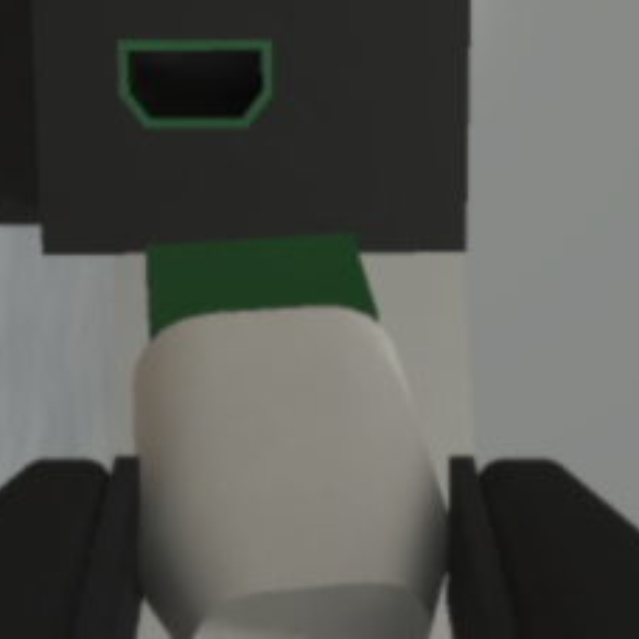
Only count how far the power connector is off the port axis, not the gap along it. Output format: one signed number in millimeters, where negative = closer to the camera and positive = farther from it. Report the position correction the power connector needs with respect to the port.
2.0
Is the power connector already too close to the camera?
Yes
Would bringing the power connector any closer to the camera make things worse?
Yes
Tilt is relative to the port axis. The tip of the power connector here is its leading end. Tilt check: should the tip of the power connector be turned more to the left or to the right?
right
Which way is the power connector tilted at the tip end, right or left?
Left
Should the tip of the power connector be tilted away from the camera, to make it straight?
Yes
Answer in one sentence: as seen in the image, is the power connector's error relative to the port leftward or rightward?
Its error is rightward.
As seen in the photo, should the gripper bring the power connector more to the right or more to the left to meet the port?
It should bring it more to the left.
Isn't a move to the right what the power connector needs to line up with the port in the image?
No
